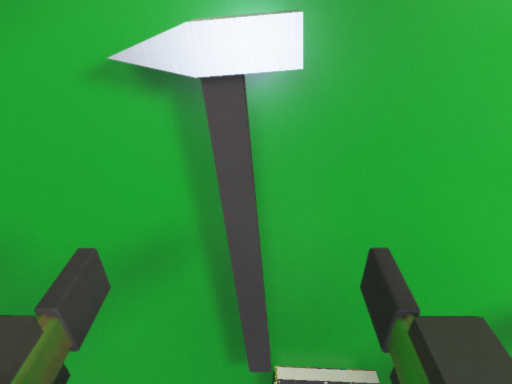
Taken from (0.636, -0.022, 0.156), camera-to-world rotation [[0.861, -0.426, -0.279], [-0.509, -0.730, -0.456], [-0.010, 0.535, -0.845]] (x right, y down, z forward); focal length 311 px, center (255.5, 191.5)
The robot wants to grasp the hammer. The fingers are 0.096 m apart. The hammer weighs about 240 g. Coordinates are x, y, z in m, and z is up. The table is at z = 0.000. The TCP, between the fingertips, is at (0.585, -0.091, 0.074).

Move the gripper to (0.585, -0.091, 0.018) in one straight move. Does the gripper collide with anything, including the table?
No
